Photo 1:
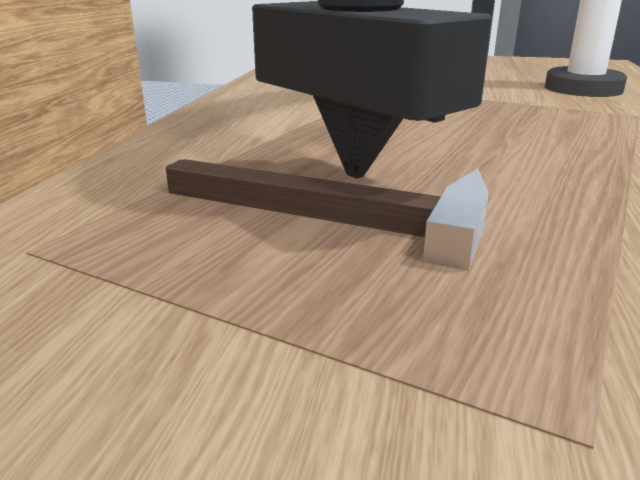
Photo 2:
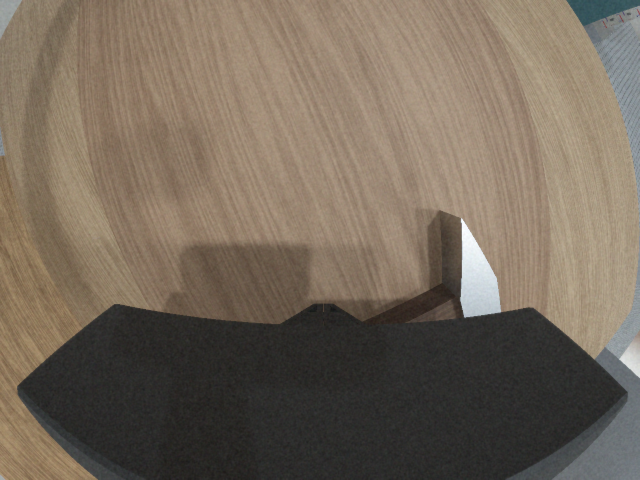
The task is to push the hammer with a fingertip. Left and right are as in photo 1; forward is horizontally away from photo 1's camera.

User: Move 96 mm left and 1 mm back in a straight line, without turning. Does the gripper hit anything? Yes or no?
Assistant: Yes
